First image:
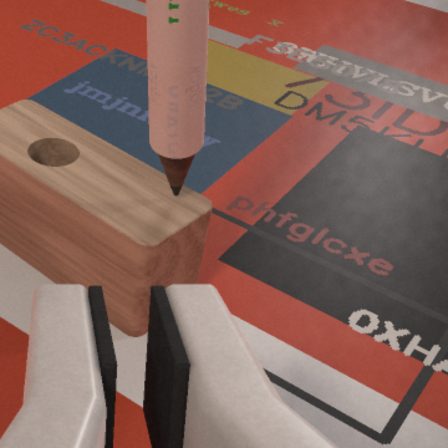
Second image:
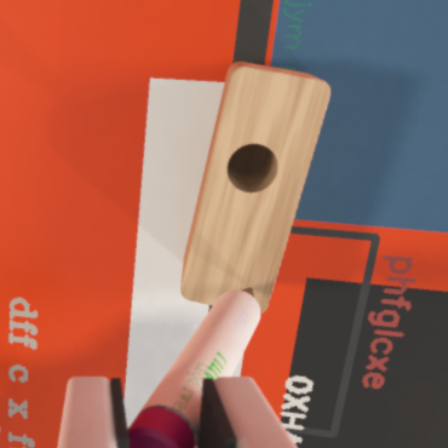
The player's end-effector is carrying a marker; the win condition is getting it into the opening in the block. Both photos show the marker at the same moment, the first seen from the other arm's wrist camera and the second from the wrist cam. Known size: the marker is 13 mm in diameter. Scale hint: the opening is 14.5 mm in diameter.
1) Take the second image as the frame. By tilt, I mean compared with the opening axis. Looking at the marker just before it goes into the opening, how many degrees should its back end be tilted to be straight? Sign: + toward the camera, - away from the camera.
-4°
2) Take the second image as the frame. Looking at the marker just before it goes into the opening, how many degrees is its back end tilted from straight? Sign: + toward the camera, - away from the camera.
+4°
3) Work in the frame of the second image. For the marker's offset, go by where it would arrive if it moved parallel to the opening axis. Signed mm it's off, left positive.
7.8 mm
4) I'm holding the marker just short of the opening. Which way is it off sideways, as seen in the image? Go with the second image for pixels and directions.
Left.
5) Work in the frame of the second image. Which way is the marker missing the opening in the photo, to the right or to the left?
It's missing it to the left.
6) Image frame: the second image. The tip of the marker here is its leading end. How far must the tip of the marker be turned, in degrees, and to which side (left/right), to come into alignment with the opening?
13 degrees, left
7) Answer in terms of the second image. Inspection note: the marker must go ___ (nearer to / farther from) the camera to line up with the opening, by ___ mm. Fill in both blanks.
Nearer to, 36.4 mm
